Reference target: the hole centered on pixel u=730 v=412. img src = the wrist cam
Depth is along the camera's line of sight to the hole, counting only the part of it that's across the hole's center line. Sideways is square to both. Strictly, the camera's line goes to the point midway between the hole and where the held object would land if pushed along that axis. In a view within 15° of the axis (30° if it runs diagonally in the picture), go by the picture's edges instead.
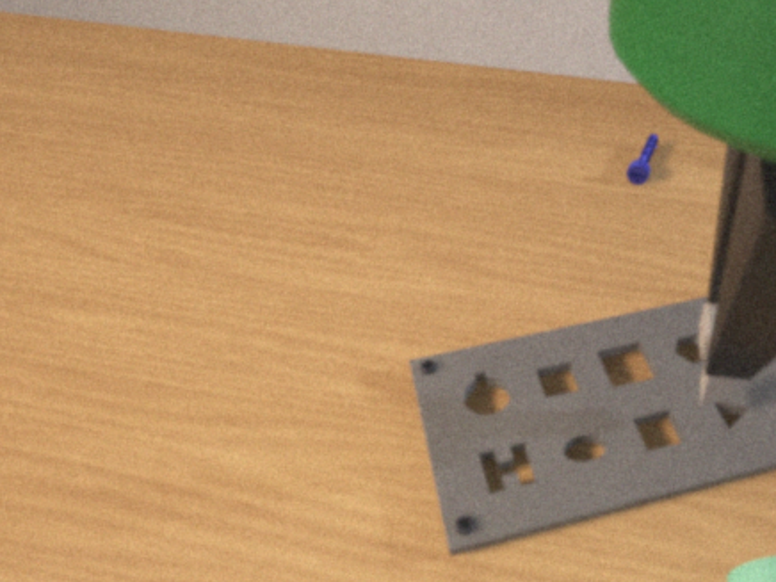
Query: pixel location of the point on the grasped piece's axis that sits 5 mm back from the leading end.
x=713, y=382
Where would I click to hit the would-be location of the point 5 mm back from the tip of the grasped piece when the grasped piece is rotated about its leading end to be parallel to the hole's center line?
x=714, y=382
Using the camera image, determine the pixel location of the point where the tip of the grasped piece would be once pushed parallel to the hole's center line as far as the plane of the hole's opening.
x=701, y=418
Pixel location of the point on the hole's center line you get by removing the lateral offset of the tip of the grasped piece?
x=741, y=387
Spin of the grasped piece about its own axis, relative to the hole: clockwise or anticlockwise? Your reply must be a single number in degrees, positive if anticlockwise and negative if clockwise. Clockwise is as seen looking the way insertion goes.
-24
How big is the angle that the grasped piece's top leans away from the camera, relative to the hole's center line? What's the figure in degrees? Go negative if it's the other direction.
+3
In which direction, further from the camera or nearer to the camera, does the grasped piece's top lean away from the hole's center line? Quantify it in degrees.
Further, 3°
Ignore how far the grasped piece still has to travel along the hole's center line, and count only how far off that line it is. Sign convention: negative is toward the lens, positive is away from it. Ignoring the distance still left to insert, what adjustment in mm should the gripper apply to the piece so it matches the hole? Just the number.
6.0
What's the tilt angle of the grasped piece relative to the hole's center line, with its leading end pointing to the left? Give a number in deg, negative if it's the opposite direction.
-2
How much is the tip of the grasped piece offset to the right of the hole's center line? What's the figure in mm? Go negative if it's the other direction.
-7.1
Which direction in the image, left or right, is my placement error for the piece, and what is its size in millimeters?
Left, 7.1 mm
